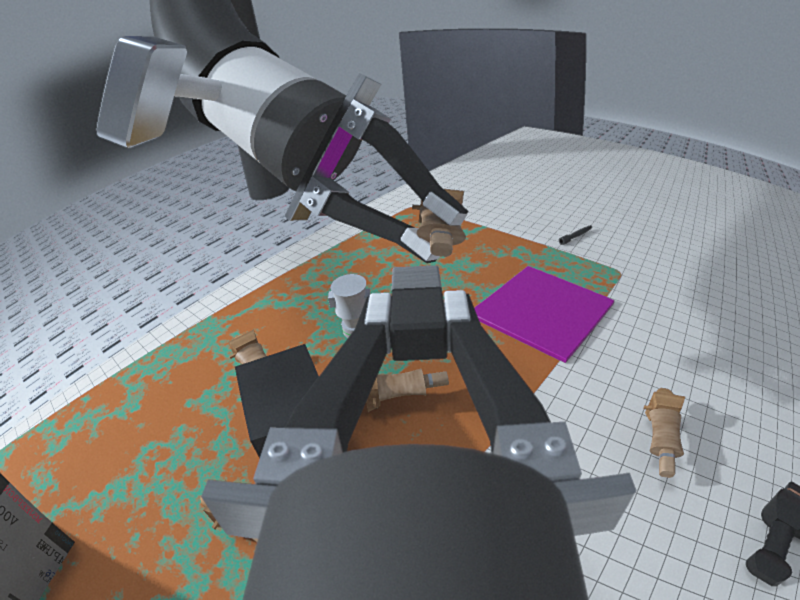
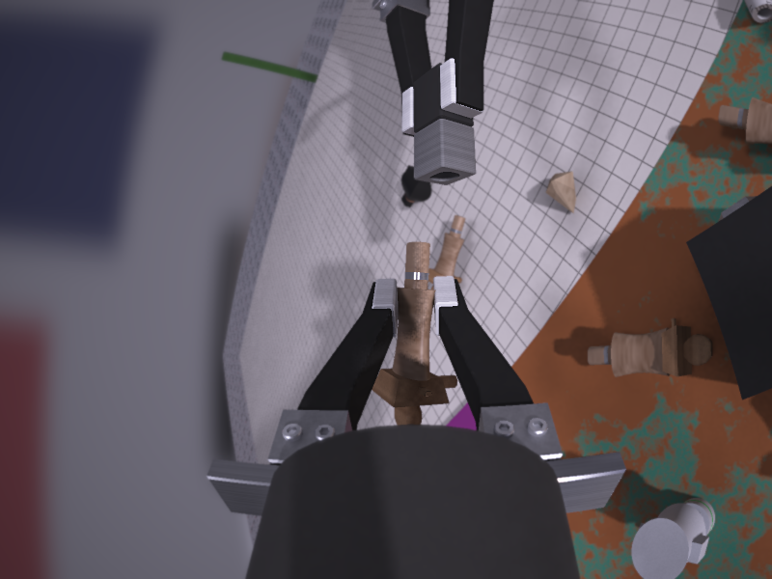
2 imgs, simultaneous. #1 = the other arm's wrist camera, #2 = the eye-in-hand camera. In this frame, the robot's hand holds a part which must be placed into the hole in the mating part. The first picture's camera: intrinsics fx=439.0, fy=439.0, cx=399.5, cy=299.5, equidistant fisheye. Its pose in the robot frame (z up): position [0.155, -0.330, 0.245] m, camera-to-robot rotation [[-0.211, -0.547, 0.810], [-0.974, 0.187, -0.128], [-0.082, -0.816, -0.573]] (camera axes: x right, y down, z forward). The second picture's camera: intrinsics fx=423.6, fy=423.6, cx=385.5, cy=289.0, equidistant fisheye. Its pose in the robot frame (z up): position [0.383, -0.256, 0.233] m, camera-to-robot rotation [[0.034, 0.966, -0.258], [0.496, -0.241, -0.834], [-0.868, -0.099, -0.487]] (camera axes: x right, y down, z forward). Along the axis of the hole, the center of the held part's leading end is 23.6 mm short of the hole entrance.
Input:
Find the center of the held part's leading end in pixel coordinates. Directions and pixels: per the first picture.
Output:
(441, 249)

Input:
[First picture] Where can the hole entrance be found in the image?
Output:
(416, 282)

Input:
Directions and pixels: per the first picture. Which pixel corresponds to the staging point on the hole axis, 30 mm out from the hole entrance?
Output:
(414, 252)

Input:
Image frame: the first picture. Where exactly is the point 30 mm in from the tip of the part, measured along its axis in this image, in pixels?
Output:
(441, 225)

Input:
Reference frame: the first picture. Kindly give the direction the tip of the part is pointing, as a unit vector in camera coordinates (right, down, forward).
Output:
[-0.08, 0.53, -0.85]

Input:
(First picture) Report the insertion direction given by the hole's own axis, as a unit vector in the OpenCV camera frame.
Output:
[-0.01, 0.51, -0.86]

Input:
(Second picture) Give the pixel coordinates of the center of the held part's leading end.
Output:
(418, 243)

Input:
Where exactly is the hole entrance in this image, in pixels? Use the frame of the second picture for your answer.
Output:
(444, 176)

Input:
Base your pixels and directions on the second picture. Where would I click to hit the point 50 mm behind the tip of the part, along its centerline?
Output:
(410, 374)

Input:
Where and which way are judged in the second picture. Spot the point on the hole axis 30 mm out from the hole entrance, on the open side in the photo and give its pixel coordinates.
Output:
(445, 257)

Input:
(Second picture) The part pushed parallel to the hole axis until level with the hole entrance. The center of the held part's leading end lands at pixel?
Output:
(418, 183)

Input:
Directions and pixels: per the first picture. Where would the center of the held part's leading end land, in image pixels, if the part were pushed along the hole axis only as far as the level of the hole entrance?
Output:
(445, 273)

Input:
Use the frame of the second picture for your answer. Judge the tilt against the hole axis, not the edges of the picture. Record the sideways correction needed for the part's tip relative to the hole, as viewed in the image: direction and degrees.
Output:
Left, 3°

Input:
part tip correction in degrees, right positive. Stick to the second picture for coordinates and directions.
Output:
-3

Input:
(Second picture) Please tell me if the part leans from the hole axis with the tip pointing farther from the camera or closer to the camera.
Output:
closer

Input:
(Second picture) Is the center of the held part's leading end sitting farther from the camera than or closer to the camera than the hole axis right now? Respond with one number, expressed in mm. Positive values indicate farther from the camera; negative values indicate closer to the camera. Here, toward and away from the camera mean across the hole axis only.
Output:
8.0

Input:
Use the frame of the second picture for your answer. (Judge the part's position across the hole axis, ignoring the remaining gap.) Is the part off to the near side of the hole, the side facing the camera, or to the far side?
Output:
far

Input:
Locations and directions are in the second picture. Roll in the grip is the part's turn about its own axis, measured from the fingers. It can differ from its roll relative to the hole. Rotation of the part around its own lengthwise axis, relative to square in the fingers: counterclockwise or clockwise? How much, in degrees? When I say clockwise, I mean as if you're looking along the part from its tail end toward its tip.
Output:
clockwise, 26°

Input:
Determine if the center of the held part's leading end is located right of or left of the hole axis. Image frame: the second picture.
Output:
left

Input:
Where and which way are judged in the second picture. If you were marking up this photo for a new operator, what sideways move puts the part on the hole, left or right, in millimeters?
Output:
Right, 10.0 mm

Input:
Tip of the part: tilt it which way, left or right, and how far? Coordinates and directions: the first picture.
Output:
4° to the right

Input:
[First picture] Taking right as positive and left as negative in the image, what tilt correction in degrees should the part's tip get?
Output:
4°

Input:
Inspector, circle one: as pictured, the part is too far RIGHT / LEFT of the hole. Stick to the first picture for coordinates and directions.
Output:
Right

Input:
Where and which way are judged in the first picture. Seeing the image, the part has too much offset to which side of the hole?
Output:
The right
